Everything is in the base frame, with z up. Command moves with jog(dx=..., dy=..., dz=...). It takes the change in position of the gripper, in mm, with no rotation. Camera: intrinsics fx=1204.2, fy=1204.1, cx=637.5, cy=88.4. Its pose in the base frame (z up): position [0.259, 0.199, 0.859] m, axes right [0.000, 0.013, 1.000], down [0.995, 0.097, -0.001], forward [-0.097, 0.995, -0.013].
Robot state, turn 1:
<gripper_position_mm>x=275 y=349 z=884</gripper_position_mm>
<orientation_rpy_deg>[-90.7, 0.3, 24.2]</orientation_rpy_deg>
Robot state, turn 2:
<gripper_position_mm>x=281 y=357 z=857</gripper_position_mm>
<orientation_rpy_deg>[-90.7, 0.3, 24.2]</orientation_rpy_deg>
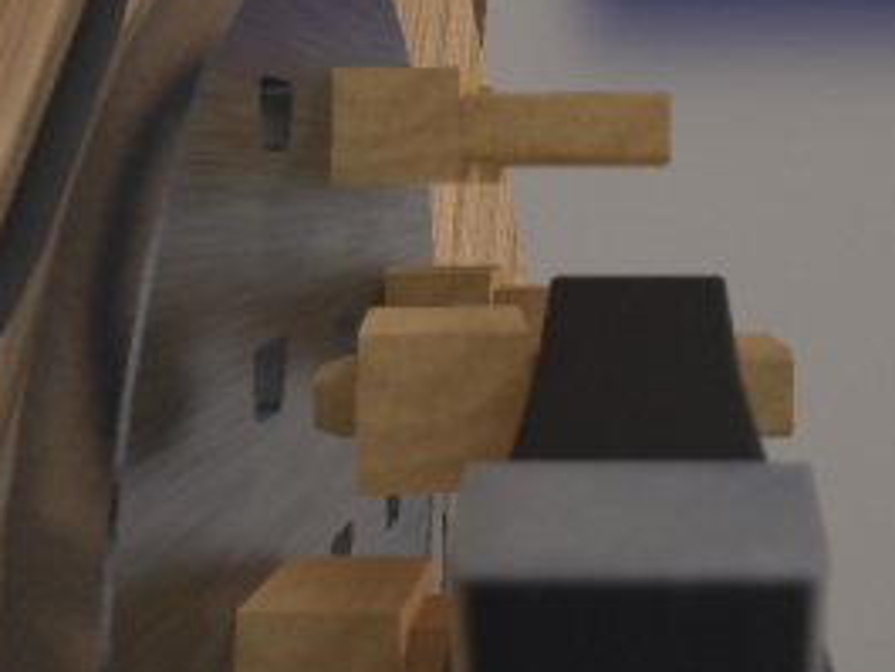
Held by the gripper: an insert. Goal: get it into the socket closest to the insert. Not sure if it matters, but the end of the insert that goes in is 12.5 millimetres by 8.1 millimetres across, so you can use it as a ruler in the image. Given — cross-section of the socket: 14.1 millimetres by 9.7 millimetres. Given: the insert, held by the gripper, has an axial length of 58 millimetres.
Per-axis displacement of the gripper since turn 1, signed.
x=6 y=8 z=-27
